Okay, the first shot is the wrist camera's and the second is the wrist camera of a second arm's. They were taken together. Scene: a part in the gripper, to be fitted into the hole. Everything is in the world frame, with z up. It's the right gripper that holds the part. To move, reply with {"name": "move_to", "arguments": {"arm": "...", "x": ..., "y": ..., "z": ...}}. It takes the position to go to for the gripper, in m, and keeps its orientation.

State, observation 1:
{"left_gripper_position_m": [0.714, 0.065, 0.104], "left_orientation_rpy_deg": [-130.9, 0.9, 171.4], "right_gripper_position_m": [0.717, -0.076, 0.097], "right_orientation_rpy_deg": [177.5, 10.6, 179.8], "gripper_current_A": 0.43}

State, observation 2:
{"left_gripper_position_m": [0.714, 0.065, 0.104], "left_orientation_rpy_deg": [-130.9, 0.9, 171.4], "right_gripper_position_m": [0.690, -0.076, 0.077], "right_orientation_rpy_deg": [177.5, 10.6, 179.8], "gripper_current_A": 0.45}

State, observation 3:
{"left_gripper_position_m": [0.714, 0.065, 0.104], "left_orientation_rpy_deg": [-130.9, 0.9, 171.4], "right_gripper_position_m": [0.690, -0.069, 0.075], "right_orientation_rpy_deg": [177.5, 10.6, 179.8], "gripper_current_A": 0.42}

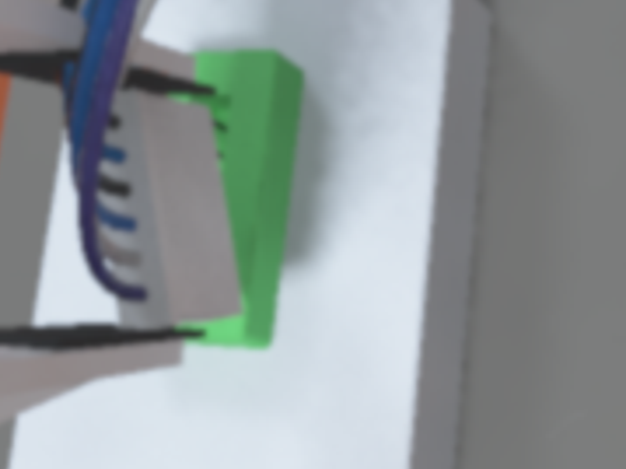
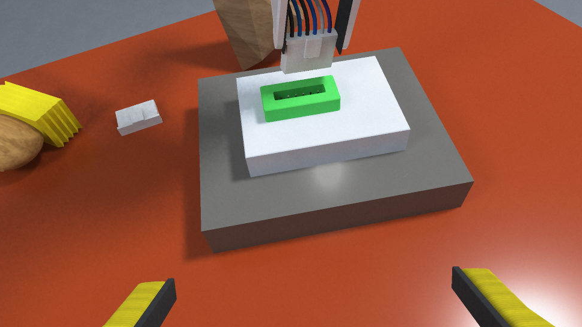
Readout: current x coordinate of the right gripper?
0.690

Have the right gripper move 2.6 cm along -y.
{"name": "move_to", "arguments": {"arm": "right", "x": 0.690, "y": -0.095, "z": 0.075}}

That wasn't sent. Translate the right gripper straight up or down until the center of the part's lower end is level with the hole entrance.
{"name": "move_to", "arguments": {"arm": "right", "x": 0.690, "y": -0.069, "z": 0.065}}
